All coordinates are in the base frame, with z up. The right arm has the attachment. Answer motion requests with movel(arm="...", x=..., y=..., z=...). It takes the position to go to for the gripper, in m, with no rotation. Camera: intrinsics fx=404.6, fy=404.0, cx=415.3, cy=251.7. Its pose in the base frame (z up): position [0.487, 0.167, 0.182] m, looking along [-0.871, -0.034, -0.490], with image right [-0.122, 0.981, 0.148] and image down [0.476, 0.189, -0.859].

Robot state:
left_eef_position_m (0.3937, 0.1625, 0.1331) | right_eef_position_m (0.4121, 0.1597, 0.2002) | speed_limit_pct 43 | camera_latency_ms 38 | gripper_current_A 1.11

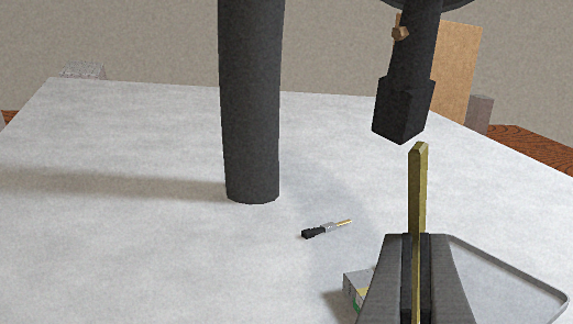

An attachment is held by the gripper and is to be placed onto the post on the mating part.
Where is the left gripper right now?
(0.3937, 0.1625, 0.1331)
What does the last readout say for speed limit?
43%
